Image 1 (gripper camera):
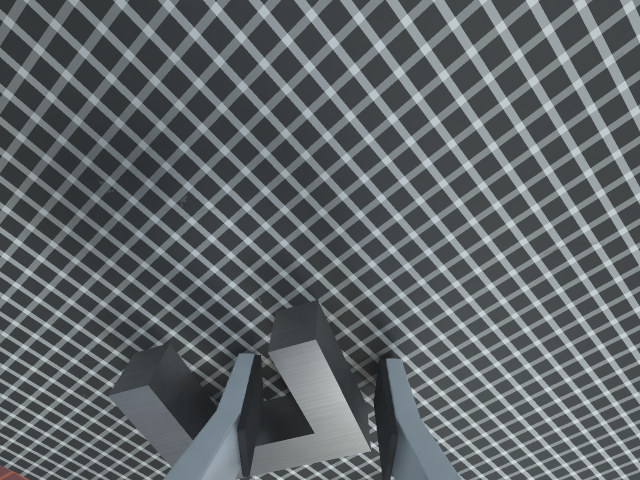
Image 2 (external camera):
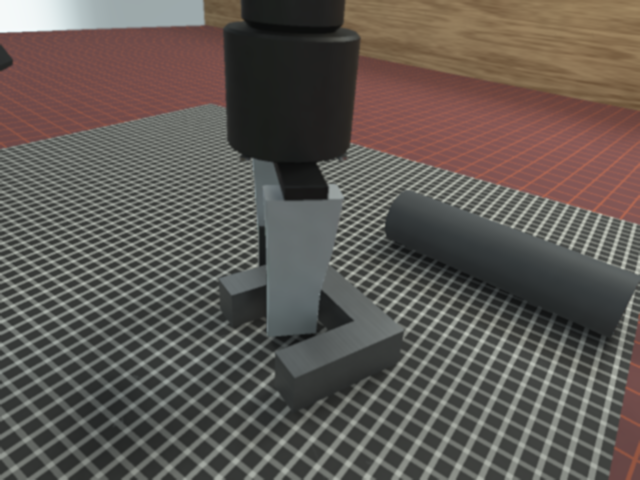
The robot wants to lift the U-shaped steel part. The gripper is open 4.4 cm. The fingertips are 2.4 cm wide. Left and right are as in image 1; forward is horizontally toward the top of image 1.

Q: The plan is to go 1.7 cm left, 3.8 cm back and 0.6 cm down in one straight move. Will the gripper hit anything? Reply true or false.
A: true
